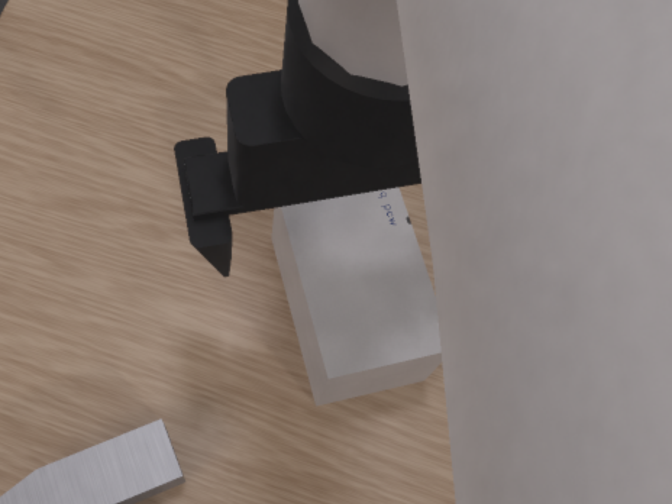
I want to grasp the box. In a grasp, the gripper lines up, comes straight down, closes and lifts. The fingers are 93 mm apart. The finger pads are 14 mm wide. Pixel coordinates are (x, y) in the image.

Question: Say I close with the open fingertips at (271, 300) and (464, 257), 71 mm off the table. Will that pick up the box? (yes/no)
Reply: no
